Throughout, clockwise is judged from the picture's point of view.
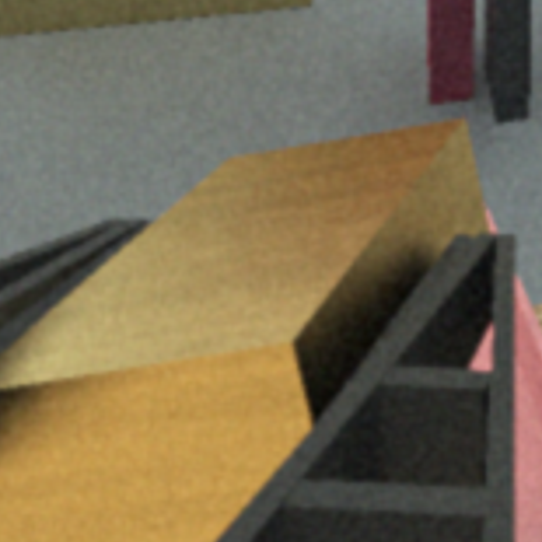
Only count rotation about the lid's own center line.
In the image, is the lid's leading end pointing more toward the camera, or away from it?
away
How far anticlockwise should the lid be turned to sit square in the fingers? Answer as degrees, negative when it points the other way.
-12
